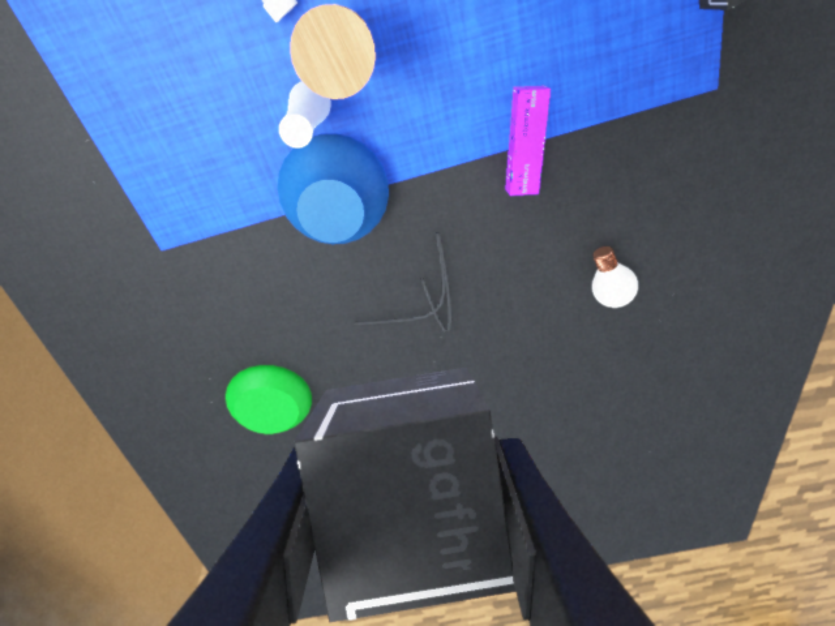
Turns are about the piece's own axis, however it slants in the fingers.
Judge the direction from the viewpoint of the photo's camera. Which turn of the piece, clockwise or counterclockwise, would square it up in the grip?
clockwise
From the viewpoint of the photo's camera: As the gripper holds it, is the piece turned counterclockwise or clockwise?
counterclockwise
